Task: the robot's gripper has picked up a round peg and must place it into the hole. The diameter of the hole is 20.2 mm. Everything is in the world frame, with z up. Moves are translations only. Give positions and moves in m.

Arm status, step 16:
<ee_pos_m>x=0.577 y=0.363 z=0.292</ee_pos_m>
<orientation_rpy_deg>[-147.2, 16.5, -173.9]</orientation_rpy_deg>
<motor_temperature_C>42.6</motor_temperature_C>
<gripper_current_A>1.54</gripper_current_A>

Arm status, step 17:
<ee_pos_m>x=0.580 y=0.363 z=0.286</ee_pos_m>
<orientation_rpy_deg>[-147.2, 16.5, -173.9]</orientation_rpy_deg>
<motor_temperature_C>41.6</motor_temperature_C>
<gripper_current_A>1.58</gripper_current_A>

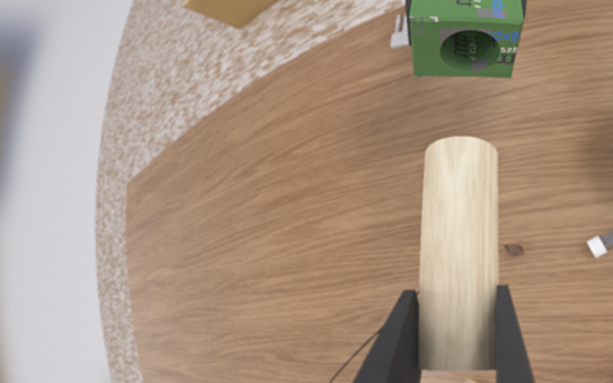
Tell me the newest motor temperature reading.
41.6 C

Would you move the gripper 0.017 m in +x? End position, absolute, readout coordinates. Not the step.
x=0.597 y=0.363 z=0.286
